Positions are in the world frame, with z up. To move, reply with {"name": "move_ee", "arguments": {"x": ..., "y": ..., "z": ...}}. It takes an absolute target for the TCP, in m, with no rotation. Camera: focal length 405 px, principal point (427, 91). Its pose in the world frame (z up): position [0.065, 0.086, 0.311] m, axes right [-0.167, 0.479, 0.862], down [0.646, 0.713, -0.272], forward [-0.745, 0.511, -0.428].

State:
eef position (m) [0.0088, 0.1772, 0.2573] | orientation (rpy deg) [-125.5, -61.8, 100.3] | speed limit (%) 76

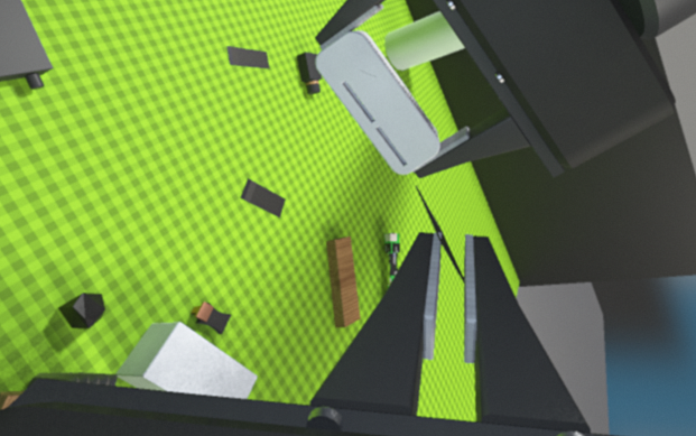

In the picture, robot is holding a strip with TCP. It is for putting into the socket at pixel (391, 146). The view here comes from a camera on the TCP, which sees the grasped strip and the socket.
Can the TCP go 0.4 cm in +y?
{"name": "move_ee", "arguments": {"x": 0.0088, "y": 0.1812, "z": 0.2573}}
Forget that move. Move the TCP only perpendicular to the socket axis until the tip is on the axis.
{"name": "move_ee", "arguments": {"x": 0.0042, "y": 0.1586, "z": 0.2500}}
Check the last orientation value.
[-125.5, -61.8, 100.3]
